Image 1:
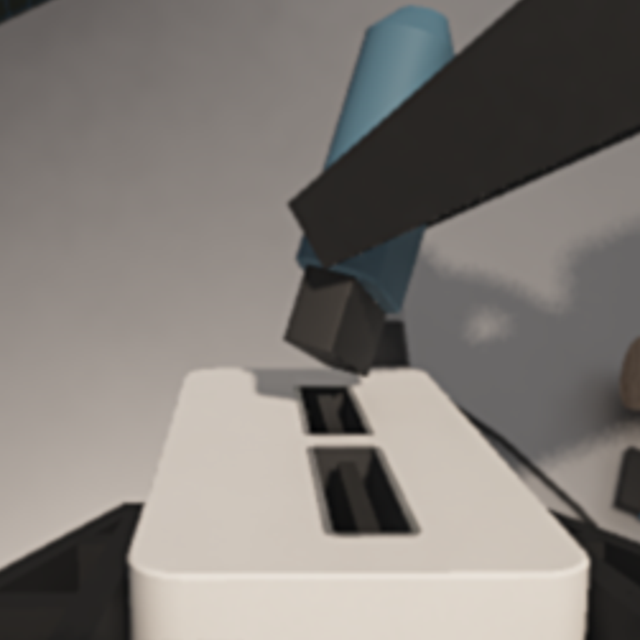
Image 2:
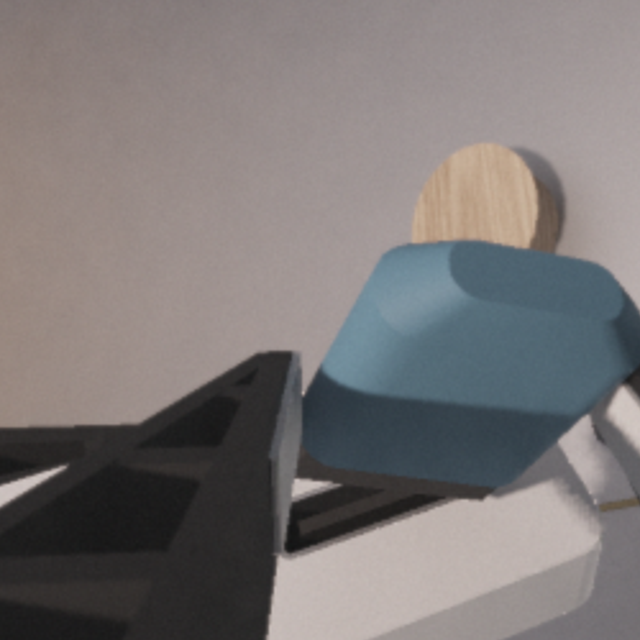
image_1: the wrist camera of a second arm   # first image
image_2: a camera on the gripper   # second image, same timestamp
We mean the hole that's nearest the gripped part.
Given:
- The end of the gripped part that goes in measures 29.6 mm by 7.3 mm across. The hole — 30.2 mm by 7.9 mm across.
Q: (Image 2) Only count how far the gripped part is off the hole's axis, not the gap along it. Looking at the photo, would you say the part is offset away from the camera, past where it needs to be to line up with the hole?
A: Yes
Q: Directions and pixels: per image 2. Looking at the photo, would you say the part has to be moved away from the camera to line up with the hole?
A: No
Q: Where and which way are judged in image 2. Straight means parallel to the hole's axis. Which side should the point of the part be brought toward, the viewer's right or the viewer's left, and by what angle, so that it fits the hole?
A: The viewer's right, 18.1°
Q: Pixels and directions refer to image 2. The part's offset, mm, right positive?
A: 1.9 mm
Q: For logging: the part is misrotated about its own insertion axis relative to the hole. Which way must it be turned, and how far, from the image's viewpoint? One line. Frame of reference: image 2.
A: counterclockwise 19.3 degrees
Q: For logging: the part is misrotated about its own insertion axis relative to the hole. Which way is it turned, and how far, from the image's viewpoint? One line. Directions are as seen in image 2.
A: clockwise 19.3 degrees
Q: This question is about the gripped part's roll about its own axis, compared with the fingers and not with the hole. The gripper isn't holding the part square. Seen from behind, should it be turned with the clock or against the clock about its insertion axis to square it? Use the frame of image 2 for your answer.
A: It should be turned against the clock.
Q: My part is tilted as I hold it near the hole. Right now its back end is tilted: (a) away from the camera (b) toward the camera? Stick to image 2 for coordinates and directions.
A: b
